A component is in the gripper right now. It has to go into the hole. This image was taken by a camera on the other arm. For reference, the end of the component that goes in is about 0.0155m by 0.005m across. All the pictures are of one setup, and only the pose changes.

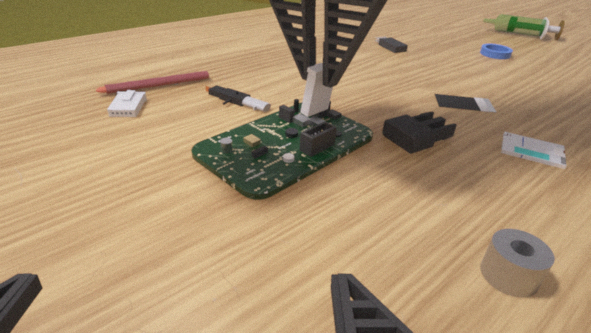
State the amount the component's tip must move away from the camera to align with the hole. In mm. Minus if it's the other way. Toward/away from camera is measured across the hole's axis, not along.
-6.4
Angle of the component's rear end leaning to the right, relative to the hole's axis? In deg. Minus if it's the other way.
+7
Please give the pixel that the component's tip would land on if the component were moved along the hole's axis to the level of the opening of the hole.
(313, 122)
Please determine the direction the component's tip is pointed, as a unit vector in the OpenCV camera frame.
[-0.16, 0.77, 0.61]

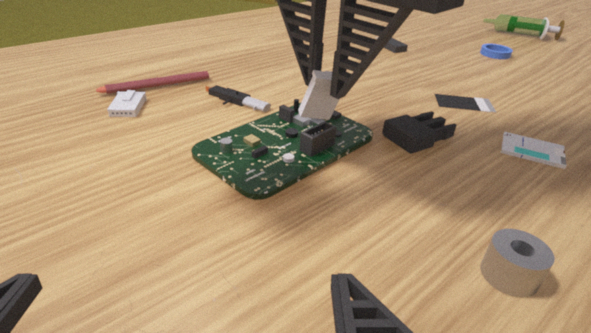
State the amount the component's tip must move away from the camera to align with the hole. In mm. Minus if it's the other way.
+0.8
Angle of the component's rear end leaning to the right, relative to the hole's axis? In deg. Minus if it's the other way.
+16
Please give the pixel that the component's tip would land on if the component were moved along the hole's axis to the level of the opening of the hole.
(312, 129)
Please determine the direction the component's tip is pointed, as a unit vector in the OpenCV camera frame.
[-0.30, 0.62, 0.73]

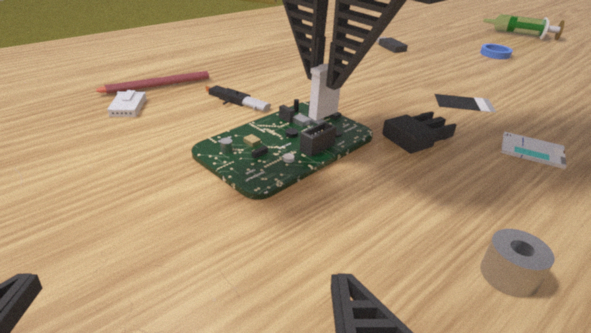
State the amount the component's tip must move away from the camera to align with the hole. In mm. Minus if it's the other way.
+1.7
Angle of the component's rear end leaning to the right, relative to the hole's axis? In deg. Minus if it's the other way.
0
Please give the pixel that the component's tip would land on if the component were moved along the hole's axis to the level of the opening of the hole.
(321, 131)
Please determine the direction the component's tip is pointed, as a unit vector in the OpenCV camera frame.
[-0.05, 0.82, 0.56]

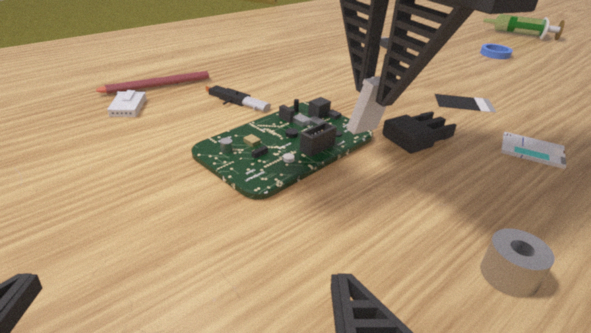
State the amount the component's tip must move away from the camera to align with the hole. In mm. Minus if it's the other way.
+16.3
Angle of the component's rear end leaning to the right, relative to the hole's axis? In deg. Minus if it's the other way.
+12
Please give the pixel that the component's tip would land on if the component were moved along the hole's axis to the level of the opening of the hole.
(358, 150)
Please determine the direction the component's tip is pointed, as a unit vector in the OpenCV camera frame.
[-0.25, 0.76, 0.60]

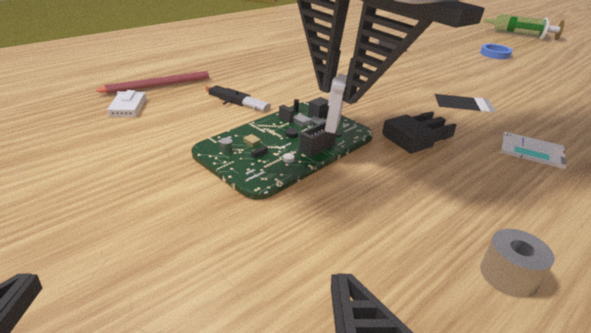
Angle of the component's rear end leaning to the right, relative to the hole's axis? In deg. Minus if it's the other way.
+4
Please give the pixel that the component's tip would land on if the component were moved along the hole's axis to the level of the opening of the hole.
(331, 130)
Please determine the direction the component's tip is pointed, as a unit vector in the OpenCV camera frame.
[-0.13, 0.84, 0.53]

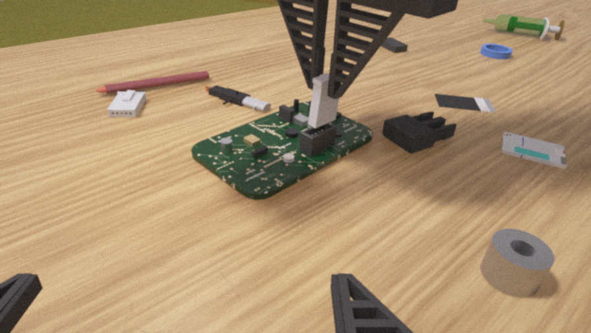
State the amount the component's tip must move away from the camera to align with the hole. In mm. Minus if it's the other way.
-1.2
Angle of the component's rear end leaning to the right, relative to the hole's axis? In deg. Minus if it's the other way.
+3
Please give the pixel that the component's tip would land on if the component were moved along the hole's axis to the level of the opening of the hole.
(321, 128)
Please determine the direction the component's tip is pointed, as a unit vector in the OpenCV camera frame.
[-0.10, 0.81, 0.57]

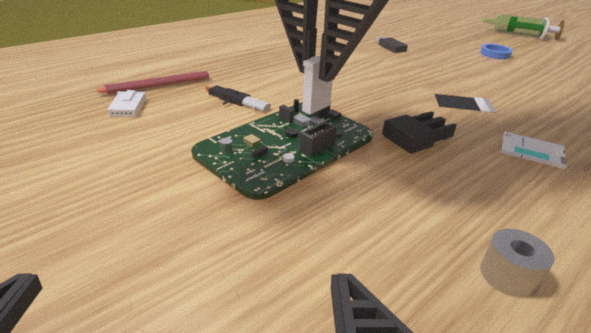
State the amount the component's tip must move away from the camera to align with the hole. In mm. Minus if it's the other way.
+2.4
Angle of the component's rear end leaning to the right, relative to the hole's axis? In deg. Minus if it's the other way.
-1
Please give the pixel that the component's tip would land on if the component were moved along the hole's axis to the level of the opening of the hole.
(314, 131)
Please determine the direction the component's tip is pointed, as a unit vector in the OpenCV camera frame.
[-0.04, 0.84, 0.55]

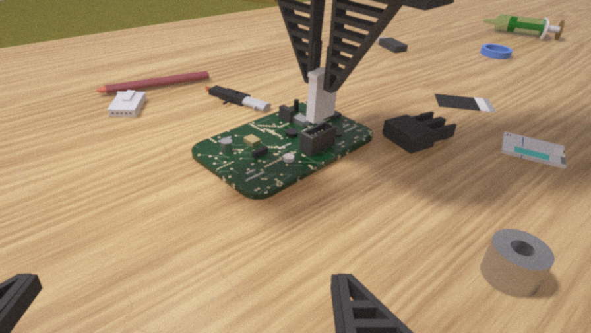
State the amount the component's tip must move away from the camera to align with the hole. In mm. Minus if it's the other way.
0.0
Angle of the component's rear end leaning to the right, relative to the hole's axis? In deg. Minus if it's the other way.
0
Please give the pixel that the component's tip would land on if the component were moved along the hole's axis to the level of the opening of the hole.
(319, 129)
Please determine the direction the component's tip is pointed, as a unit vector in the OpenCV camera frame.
[-0.05, 0.82, 0.56]
